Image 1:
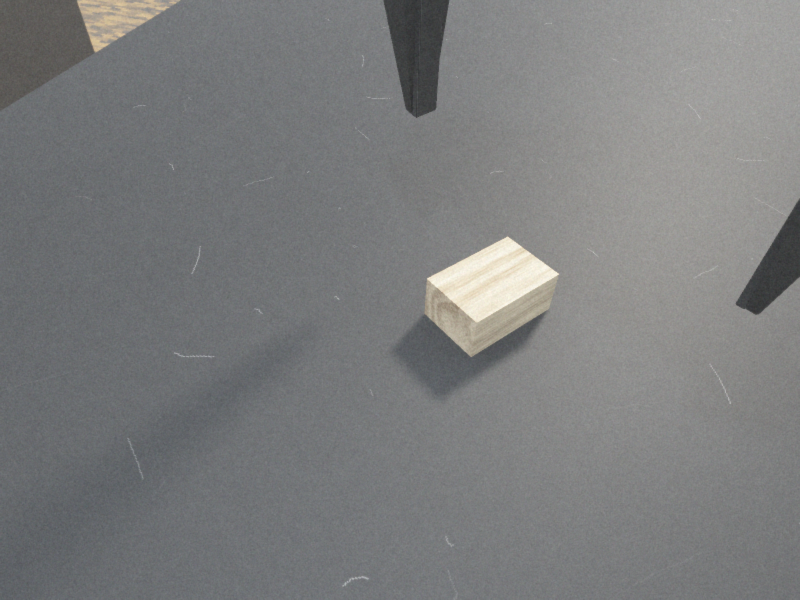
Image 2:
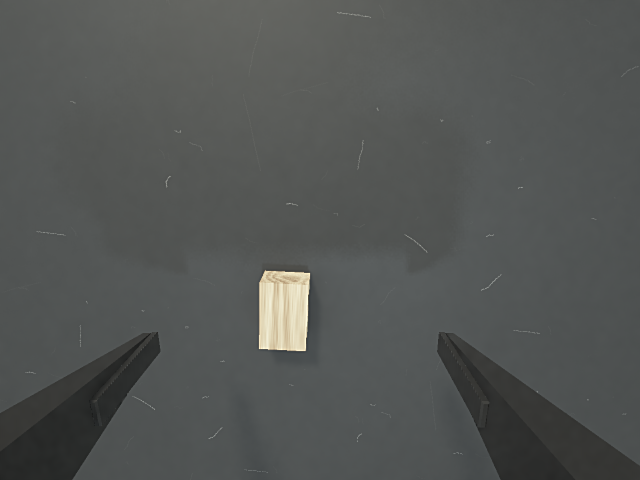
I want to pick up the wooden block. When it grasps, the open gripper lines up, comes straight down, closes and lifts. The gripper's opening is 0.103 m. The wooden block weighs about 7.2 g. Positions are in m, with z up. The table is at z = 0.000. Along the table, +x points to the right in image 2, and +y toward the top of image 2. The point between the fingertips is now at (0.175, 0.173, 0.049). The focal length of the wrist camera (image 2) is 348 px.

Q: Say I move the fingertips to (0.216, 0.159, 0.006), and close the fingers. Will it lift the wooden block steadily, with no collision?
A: No

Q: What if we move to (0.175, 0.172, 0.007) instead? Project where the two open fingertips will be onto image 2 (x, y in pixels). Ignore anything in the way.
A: (199, 295) and (410, 295)

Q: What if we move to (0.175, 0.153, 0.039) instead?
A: (177, 369) and (425, 370)

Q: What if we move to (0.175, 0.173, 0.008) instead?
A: (198, 295) and (410, 295)
